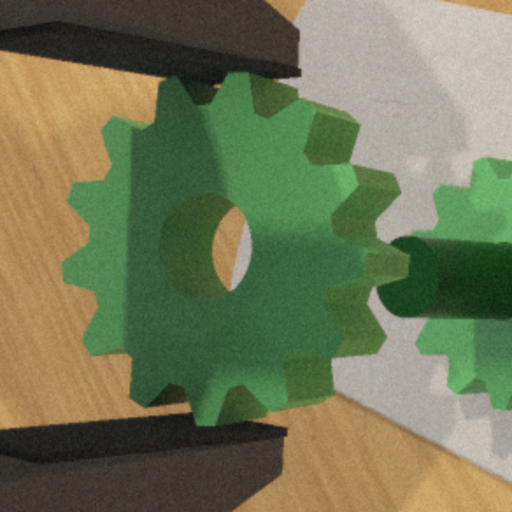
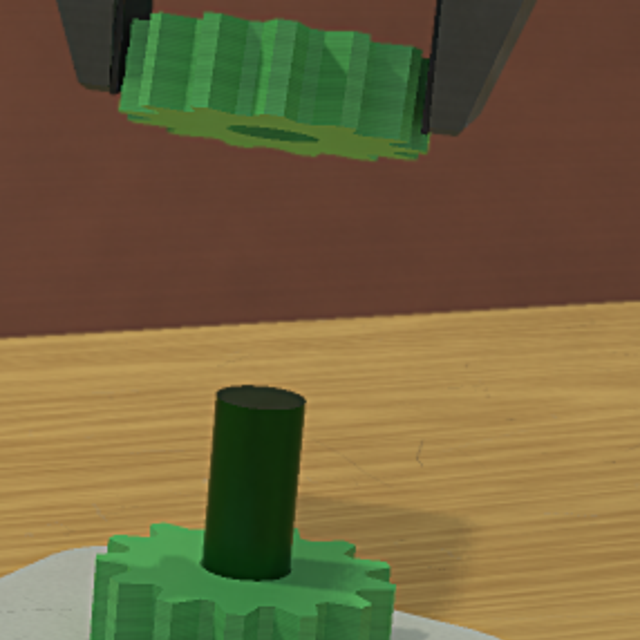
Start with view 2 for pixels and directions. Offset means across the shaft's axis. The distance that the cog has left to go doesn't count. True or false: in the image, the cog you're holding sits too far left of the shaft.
True
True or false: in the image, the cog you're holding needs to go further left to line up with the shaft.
False
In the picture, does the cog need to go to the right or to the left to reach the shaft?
It needs to go to the right.
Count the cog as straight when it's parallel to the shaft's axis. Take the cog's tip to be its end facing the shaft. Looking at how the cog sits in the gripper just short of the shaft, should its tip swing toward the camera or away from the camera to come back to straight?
Its tip should swing 17° away from the camera.
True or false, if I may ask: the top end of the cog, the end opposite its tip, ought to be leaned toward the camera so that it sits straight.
True
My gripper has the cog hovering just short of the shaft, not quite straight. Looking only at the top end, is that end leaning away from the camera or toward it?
Away from the camera.
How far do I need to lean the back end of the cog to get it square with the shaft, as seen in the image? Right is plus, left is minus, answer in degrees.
-3°
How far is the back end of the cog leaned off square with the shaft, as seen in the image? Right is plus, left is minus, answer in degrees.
3°
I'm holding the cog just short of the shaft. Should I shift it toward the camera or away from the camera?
I should shift it toward the camera.
